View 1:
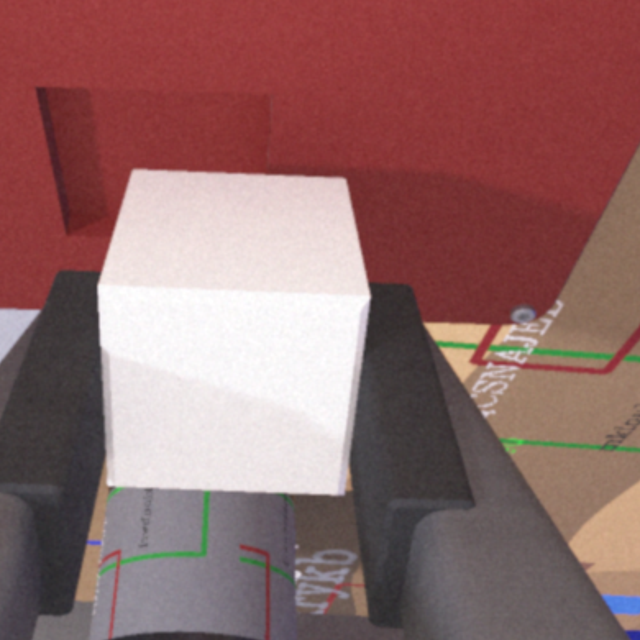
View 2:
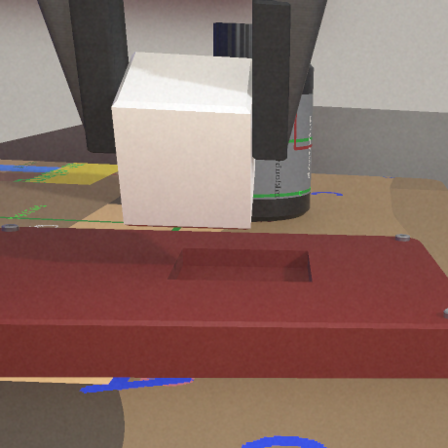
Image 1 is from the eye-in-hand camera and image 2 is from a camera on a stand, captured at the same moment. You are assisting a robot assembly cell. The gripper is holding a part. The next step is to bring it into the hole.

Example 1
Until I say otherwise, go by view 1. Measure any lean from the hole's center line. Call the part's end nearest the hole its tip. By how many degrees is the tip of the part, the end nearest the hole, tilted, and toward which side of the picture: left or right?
1.5° to the right
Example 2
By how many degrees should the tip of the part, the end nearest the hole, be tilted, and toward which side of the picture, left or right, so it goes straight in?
1.5° to the left
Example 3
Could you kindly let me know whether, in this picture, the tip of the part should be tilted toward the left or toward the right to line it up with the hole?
The tip should be tilted toward the left.
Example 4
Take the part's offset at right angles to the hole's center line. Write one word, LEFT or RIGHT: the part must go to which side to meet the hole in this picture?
LEFT
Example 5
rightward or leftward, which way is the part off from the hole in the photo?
rightward
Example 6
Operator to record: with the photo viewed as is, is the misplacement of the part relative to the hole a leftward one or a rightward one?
Rightward
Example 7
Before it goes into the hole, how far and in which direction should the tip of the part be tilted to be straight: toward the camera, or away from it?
21.9° toward the camera
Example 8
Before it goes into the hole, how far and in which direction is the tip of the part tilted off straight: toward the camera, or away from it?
21.9° away from the camera
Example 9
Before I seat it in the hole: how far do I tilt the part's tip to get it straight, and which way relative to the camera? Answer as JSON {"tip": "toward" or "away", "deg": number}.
{"tip": "toward", "deg": 21.9}
